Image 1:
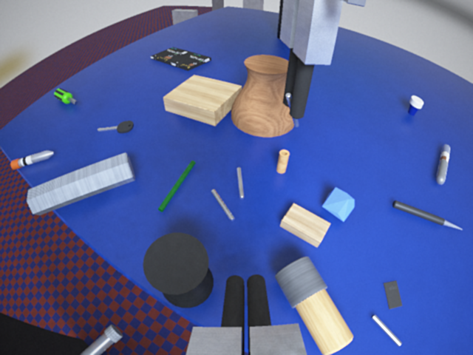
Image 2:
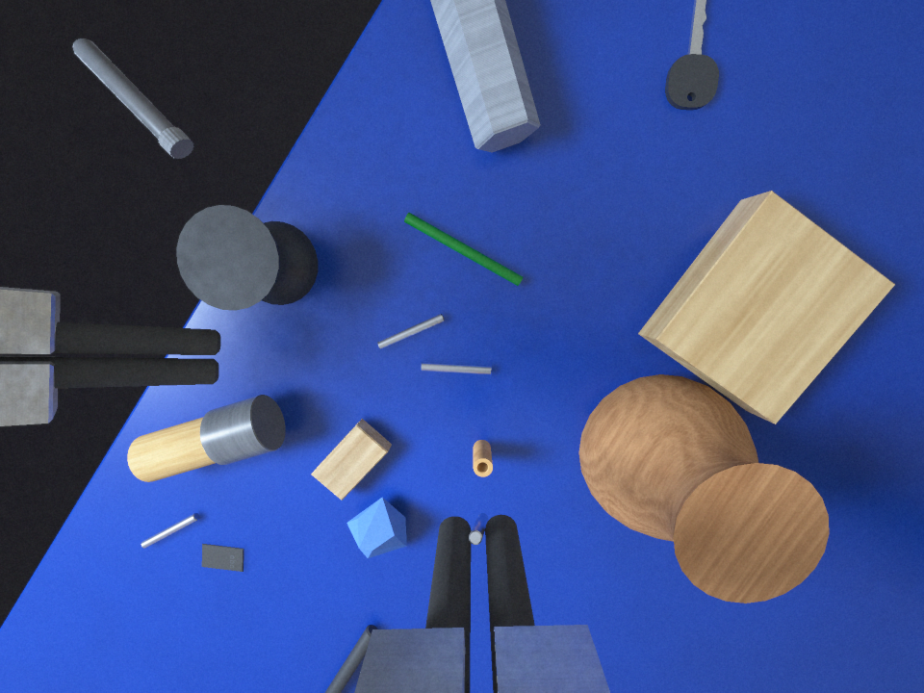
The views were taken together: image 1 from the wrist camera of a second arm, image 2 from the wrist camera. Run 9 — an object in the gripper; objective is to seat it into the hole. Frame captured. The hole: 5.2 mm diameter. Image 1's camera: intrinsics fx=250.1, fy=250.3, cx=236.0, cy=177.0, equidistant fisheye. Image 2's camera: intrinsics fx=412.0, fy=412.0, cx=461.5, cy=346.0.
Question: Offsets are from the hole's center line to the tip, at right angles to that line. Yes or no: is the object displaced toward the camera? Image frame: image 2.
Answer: No
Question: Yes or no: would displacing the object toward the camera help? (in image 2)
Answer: Yes
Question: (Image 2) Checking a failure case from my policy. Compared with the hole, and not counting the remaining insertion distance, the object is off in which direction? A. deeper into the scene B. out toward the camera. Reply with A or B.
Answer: A
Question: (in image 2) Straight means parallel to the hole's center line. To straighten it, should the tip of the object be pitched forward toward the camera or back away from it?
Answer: The tip should be pitched forward toward the camera.
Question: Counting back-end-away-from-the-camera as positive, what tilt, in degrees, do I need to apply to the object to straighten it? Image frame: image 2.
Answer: 23 degrees
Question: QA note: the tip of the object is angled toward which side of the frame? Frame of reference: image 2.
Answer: Right
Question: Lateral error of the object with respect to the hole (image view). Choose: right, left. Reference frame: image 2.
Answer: Left
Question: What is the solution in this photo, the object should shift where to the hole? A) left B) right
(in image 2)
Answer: B
